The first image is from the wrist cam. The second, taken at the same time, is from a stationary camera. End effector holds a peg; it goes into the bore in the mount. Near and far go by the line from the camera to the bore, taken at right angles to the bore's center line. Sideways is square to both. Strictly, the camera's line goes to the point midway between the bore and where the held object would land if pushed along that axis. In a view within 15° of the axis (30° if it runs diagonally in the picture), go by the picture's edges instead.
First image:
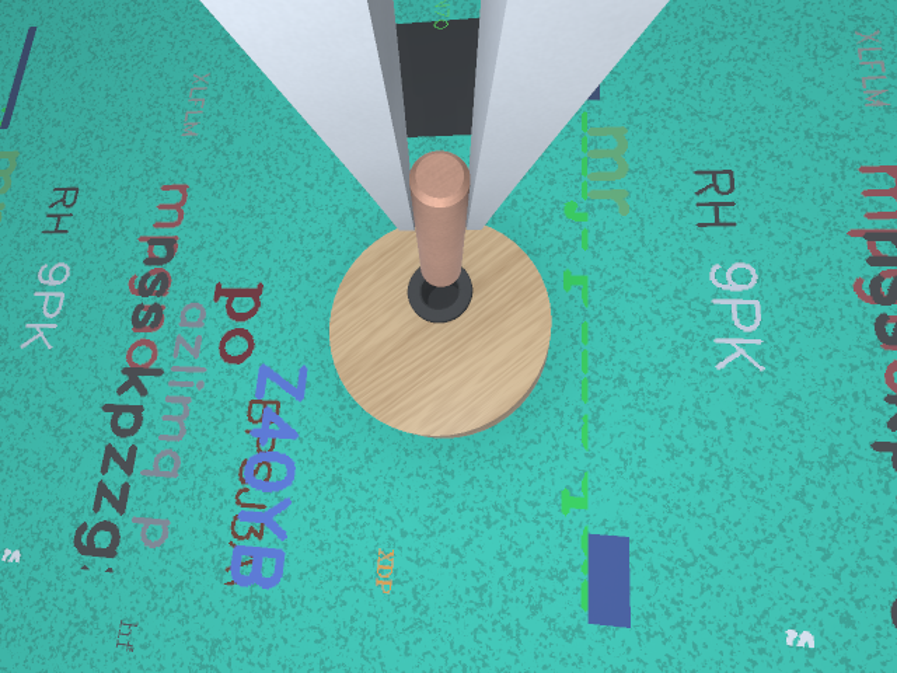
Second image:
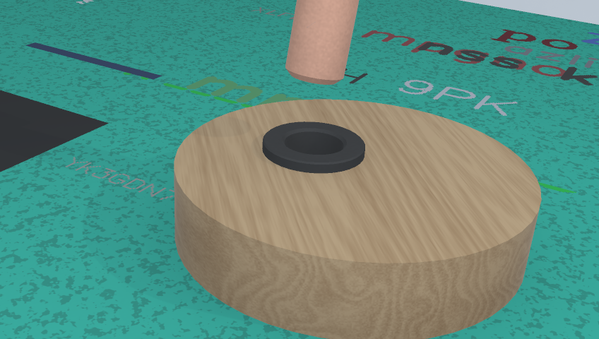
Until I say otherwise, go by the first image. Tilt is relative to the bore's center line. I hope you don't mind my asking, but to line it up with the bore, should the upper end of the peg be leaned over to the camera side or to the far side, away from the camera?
Far side
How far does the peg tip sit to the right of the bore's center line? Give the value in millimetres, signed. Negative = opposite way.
4
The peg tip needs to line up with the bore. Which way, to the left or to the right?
left
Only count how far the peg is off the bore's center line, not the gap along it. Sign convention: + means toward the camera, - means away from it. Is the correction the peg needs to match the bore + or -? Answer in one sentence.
The correction is +.
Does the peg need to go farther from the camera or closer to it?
Closer to the camera, by 1 mm.
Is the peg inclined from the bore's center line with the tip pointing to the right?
no
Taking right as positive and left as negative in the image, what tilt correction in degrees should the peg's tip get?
7°
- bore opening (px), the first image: [439, 289]
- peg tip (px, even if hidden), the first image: [441, 268]
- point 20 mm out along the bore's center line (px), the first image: [430, 273]
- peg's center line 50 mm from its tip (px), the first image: [440, 216]
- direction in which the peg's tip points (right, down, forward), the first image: [-0.01, 0.19, 0.98]
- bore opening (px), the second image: [314, 140]
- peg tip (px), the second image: [313, 78]
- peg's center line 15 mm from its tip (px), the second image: [323, 22]
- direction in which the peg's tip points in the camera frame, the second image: [-0.17, 0.93, 0.32]
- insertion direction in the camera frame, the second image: [-0.06, 0.90, 0.44]
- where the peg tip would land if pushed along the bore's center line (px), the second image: [309, 134]
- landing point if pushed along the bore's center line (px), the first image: [447, 282]
